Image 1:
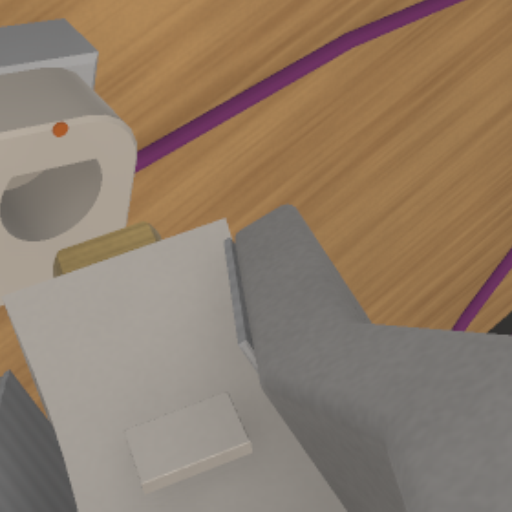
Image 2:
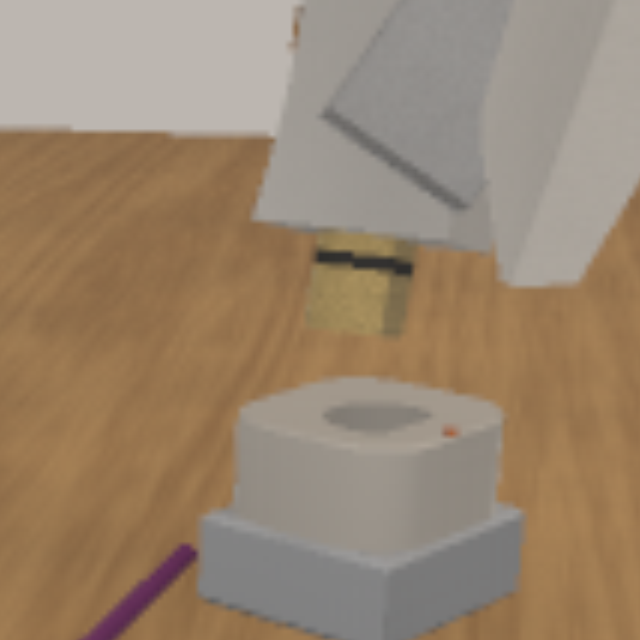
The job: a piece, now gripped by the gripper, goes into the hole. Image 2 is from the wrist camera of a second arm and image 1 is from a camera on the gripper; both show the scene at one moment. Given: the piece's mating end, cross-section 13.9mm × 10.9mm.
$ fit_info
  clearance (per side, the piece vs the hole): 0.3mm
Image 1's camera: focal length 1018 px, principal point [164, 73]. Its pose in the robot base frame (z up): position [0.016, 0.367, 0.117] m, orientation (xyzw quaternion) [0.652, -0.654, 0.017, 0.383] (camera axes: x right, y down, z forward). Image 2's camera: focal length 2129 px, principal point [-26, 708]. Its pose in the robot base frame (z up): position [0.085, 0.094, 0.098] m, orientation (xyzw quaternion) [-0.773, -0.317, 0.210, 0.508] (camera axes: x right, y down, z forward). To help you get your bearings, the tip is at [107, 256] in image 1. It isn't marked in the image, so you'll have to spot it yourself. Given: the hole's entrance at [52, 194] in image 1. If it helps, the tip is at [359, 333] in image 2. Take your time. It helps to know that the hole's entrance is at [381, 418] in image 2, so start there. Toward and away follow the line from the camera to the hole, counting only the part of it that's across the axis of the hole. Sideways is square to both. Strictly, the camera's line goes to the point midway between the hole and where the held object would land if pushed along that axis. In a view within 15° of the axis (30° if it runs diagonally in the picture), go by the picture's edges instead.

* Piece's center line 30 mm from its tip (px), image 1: [186, 463]
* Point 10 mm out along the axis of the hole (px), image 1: [89, 241]
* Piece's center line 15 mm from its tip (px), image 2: [379, 209]
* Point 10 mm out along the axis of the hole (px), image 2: [387, 339]
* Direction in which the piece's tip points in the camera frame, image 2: [-0.13, 0.97, 0.20]
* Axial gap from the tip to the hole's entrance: 10.7 mm
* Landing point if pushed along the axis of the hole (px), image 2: [353, 418]
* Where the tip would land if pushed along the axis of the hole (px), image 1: [67, 206]

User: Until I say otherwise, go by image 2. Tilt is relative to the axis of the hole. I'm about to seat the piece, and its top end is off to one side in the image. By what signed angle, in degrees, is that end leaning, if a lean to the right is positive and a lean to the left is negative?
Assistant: 5°

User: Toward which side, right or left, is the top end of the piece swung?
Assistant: right

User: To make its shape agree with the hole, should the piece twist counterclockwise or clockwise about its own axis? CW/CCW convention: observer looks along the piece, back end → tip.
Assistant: Clockwise

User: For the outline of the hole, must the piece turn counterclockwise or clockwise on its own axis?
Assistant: Clockwise

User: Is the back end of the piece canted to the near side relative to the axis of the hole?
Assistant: No

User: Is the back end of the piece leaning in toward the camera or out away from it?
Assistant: away
